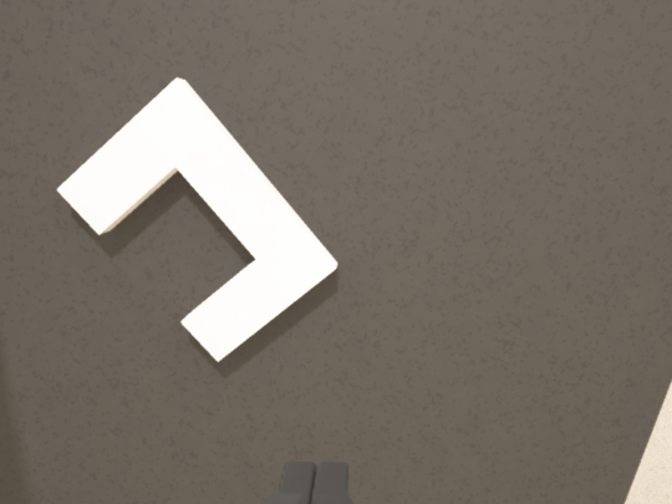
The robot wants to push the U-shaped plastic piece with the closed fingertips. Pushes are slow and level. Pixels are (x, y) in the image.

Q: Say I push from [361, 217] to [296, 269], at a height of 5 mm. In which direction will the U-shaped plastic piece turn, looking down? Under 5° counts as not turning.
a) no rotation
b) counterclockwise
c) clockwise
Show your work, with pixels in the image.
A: In the image, it goes mostly left.
The center of mass is at [212, 219].
The push's line passes below the center of mass.
Pushing left, below the center of mass, turns it clockwise.
Answer: c
